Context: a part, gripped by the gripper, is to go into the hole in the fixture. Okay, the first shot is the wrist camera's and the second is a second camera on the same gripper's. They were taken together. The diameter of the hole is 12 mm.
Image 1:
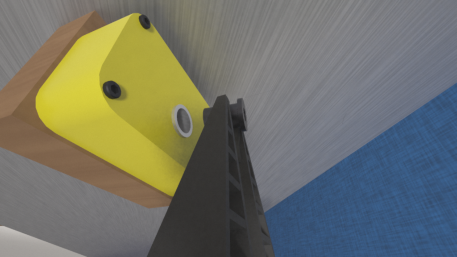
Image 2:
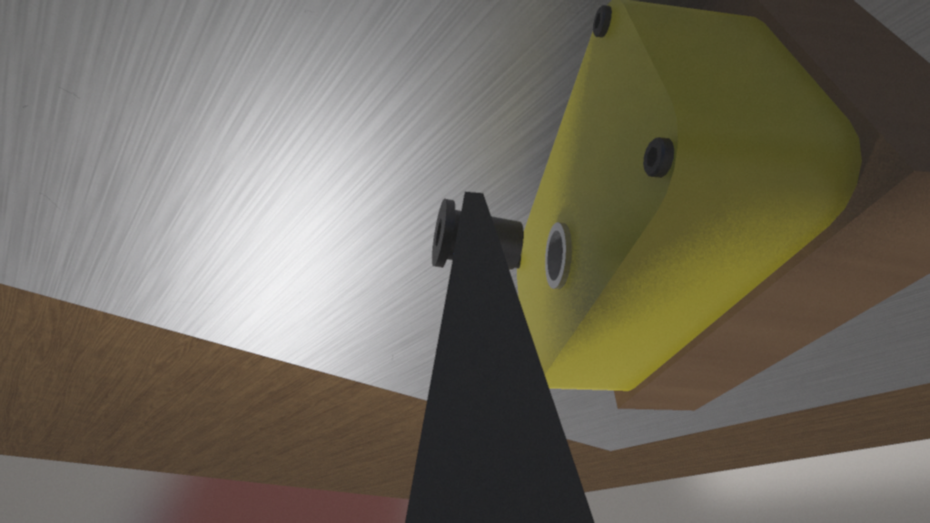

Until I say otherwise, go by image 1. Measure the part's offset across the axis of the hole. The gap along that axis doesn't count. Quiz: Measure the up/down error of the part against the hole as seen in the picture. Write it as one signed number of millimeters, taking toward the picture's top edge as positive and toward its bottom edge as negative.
-2.2 mm
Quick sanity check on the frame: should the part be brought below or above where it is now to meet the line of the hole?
Above
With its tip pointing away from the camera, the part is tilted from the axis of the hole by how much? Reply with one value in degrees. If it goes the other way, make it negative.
-6
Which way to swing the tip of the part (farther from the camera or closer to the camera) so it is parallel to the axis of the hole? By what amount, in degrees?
farther, 6°
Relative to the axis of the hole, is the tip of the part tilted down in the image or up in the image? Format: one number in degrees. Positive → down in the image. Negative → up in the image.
-5
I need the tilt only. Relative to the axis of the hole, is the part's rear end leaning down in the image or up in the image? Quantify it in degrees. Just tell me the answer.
down, 5°
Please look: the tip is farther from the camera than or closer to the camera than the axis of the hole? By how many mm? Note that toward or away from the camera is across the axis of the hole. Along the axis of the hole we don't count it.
farther, 2.1 mm
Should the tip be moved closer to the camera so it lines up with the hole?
yes
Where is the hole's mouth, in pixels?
[184, 120]
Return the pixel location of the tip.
[206, 120]
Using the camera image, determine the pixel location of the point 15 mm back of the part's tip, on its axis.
[238, 115]
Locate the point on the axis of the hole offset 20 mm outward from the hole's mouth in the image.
[223, 110]
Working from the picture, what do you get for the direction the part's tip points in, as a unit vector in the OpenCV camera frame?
[-0.98, 0.14, 0.17]
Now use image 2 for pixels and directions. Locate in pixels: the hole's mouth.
[554, 255]
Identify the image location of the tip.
[514, 245]
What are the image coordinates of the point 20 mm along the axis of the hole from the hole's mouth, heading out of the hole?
[470, 250]
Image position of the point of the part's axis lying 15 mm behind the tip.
[450, 234]
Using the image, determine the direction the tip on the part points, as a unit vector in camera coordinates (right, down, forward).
[0.96, 0.15, 0.21]
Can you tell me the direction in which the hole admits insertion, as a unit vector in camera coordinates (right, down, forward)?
[0.99, 0.06, 0.11]
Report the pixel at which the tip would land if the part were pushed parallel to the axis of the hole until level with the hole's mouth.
[558, 248]
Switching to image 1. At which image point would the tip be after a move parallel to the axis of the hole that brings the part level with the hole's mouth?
[187, 124]
